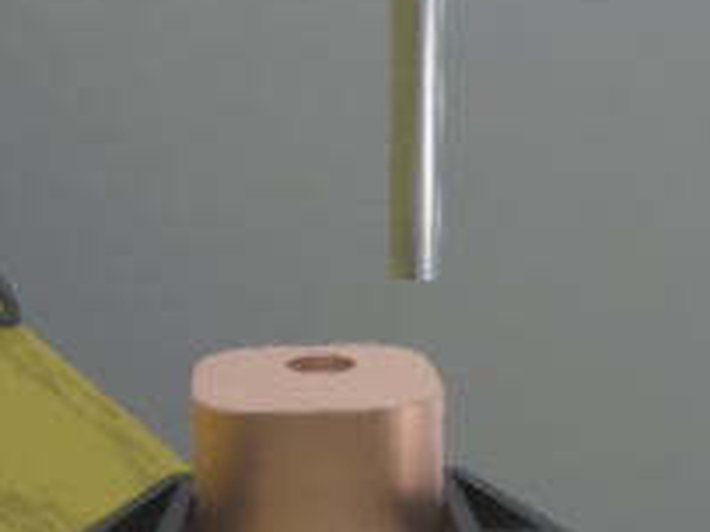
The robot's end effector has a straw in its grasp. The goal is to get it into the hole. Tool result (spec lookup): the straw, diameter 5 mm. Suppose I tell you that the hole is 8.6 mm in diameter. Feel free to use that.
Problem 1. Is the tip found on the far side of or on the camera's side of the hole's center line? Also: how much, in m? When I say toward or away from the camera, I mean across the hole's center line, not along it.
camera's side, 0.0181 m

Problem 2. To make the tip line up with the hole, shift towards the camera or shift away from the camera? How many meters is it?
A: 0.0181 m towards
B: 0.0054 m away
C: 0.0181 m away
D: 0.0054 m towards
C

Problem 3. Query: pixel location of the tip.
(414, 275)

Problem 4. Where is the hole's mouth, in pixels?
(321, 364)

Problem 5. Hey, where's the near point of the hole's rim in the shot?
(319, 373)

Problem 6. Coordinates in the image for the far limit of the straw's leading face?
(413, 271)

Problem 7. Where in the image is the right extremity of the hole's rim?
(357, 363)

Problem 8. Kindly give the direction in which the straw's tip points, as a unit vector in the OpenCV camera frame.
[0.01, 0.95, 0.30]

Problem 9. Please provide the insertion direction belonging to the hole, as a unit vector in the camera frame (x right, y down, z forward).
[0.01, 0.95, 0.30]

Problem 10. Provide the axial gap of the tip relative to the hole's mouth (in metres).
0.0138 m

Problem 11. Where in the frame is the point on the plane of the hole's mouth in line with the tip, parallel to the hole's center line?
(413, 408)

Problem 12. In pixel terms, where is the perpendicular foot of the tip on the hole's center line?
(319, 248)

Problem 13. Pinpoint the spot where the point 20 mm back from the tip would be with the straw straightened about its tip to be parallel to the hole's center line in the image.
(416, 64)
